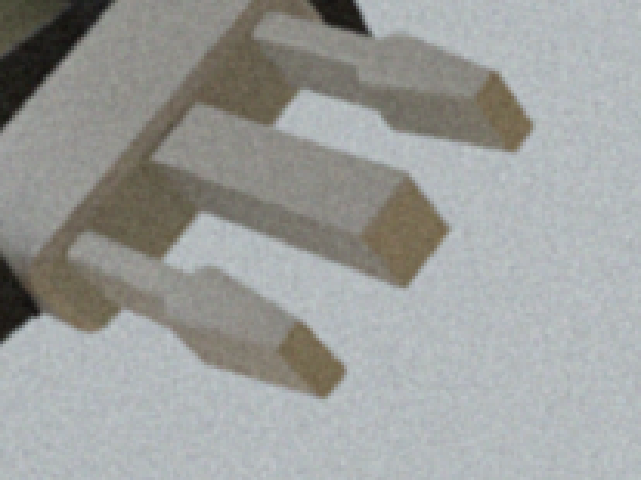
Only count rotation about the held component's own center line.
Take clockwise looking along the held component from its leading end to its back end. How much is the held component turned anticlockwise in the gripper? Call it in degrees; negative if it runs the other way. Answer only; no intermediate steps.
12
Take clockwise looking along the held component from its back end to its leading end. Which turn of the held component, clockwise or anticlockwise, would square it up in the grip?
Anticlockwise
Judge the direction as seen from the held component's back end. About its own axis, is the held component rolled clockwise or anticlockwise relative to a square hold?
Clockwise
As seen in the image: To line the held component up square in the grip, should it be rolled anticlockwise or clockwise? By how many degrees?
Clockwise, 12°
